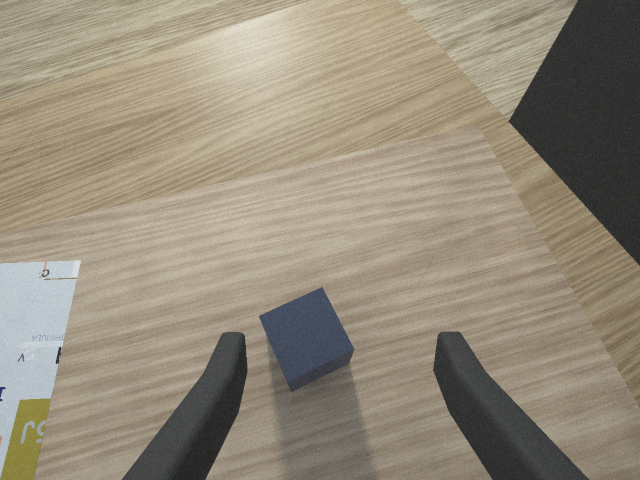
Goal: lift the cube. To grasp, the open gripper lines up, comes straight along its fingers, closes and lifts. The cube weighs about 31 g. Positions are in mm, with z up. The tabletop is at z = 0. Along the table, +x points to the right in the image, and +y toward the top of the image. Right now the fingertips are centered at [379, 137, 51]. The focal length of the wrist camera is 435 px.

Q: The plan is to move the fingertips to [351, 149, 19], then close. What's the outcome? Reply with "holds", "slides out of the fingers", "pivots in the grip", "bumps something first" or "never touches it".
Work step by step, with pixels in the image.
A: Open fingertips: [199, 344] and [357, 343]
Their height above the table: 19 mm
Way in: clear.
The fingers overlap it by 24 mm from their tips.
Width at the pads: 37 mm
Once gripped, the pads press on it about 5° from head-on.
Weight: about 31 g
Center of mass: [306, 340]
The pads can hold that.
Answer: holds
